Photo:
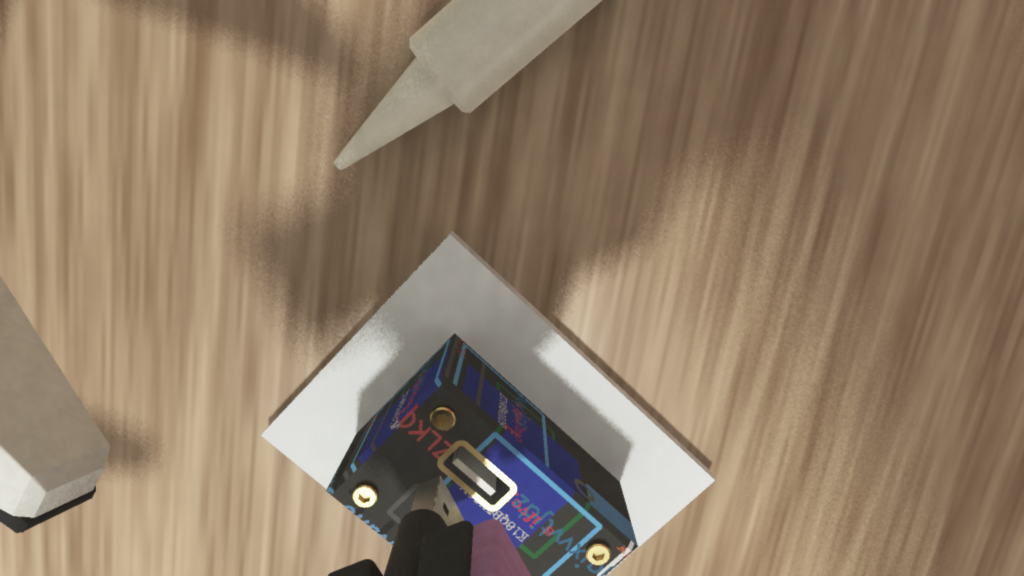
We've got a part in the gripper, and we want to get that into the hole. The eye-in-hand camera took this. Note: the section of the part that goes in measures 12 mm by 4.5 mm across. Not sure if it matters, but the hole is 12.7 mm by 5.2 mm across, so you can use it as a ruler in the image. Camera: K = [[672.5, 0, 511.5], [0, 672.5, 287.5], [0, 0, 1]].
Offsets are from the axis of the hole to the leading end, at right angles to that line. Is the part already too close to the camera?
No
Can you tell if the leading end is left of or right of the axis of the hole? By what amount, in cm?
left, 0.48 cm
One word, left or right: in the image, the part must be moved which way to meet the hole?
right
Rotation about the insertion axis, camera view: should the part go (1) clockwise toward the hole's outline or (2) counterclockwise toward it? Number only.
2
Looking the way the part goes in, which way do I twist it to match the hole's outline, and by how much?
Counterclockwise, 22°
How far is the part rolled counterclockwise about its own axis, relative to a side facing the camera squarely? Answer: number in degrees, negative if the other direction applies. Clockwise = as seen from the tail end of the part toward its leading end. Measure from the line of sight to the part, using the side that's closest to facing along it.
36
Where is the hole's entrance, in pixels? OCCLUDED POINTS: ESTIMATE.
(477, 476)
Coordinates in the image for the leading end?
(444, 508)
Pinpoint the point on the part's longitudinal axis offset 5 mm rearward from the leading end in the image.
(441, 524)
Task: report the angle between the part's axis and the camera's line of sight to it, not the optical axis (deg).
32 deg
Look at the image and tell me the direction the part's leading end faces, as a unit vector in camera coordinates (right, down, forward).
[0.01, -0.24, 0.97]
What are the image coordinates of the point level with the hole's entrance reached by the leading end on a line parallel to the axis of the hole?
(448, 487)
